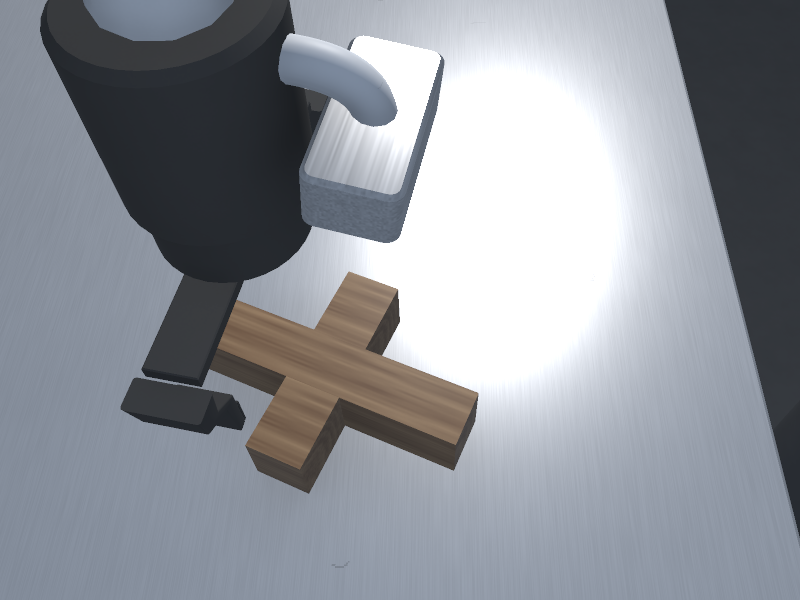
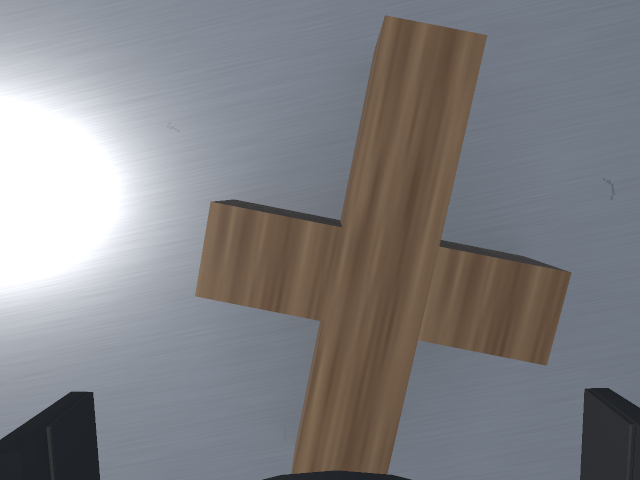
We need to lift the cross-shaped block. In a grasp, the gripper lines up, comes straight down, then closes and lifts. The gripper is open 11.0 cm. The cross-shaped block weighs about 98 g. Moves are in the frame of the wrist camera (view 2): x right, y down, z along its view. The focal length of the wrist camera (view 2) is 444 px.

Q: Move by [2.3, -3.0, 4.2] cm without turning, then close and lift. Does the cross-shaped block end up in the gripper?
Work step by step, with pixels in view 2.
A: Open fingertips: [231, 289] and [575, 285]
Their height above the table: 0.7 cm
Way in: a finger hits the cross-shaped block at [212, 299].
Answer: No.
